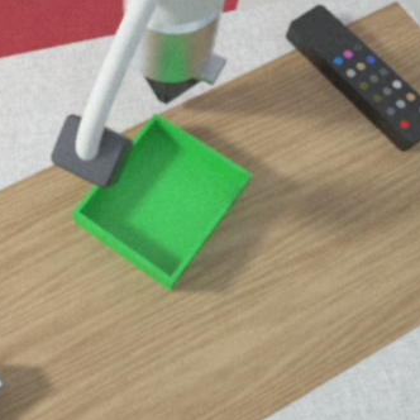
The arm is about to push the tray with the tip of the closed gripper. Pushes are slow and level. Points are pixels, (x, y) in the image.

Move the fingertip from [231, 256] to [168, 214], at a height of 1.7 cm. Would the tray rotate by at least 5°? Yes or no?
Yes
